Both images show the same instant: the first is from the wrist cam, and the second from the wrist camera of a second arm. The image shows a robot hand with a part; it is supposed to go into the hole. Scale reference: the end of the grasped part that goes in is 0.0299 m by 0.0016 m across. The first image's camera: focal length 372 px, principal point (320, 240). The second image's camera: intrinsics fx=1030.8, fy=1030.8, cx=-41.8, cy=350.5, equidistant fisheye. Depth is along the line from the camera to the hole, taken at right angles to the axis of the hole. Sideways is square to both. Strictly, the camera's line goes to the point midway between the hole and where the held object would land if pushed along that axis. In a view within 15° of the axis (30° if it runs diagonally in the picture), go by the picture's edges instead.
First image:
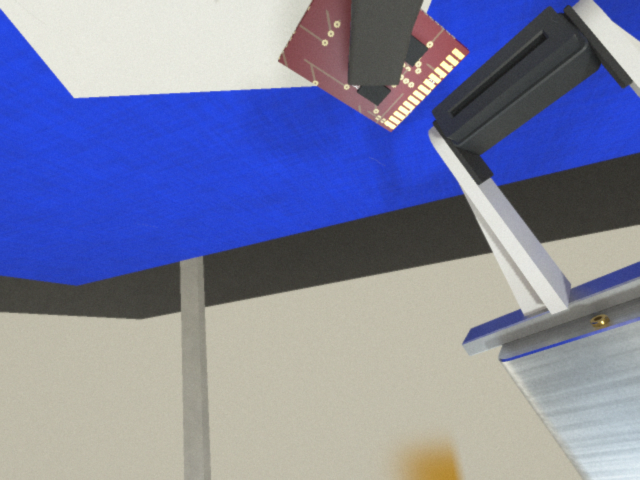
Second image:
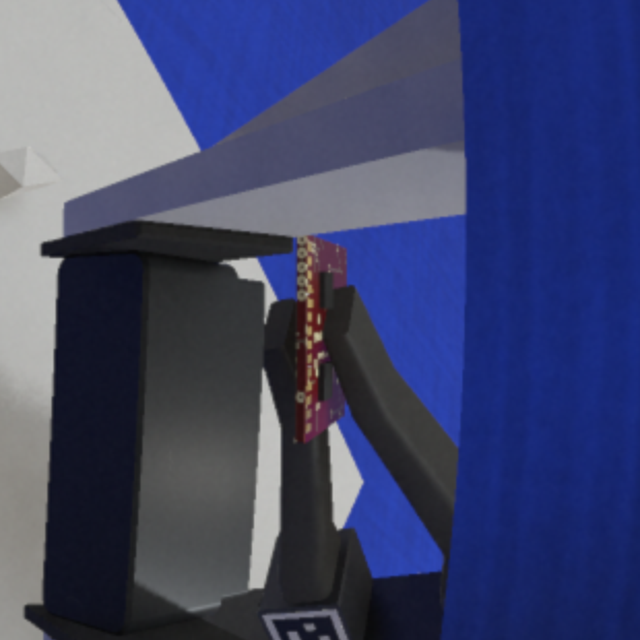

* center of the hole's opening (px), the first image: (493, 77)
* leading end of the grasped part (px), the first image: (426, 94)
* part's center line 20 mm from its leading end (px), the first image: (372, 55)
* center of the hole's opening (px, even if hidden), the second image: (222, 436)
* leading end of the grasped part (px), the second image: (301, 338)
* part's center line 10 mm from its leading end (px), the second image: (313, 336)
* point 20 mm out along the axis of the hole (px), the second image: (307, 432)
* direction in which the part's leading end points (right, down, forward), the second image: [-0.50, 0.04, -0.87]
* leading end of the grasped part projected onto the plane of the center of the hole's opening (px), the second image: (227, 332)
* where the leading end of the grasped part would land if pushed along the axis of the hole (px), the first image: (455, 110)
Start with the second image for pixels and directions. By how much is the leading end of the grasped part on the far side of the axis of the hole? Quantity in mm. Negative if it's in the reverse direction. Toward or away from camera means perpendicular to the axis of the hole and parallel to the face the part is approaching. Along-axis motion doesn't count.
-0.6
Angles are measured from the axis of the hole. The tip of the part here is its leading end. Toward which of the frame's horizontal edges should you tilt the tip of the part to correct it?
Toward the top edge
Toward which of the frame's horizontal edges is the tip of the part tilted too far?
Toward the bottom edge
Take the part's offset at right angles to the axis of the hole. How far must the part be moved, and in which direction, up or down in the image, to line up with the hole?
13.5 mm down
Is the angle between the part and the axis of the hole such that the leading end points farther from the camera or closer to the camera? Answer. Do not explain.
closer
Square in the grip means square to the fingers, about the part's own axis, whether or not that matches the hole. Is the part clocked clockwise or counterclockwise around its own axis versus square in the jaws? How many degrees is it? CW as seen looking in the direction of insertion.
11° counterclockwise
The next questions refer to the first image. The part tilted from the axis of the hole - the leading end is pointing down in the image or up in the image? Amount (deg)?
4° down
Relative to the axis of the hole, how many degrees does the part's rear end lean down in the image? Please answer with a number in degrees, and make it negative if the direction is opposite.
-4
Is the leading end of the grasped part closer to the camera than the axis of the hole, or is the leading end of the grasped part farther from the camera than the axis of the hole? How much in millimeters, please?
4.0 mm farther
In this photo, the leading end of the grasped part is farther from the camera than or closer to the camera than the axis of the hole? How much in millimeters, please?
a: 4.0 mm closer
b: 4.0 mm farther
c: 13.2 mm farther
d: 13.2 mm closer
b
